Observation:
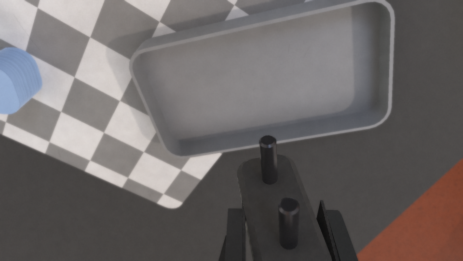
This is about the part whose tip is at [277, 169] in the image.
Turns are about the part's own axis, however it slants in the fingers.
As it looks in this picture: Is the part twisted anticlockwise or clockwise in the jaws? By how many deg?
10° anticlockwise
